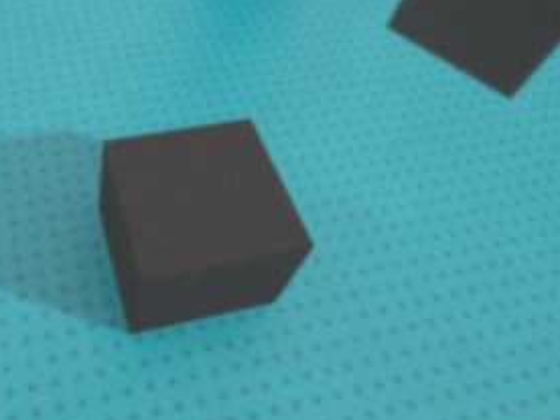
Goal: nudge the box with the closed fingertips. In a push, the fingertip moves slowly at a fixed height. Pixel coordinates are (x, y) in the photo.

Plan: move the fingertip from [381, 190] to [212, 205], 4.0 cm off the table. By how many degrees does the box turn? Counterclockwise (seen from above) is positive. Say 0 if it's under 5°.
0
